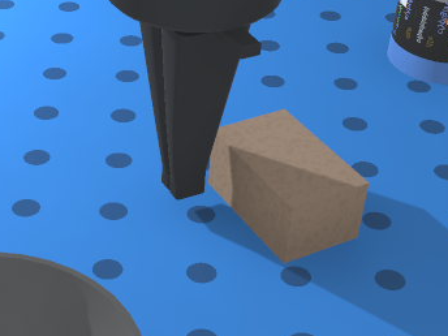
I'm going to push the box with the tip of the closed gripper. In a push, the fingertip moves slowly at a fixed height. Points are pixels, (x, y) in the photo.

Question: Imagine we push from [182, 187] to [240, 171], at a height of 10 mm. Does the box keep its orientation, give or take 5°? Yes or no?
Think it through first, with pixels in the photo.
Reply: In the photo, it goes mostly right.
The center of mass is at [284, 183]. Projected to the push's height, it's at [282, 194].
The push's line passes above the center of mass.
Pushing right, above the center of mass, turns it clockwise.
Answer: No
